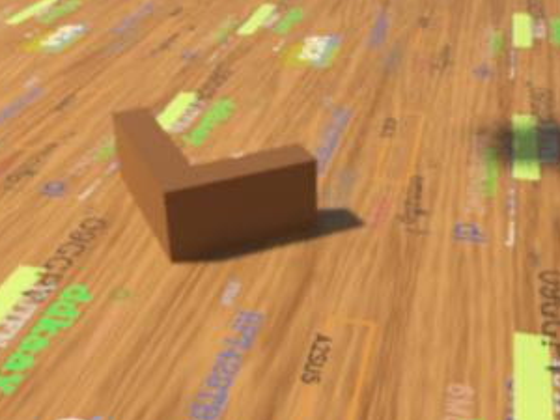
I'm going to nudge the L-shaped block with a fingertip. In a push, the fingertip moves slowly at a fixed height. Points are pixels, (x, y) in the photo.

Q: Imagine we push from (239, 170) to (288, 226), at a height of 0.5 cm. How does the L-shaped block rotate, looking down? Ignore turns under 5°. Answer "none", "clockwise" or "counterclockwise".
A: clockwise
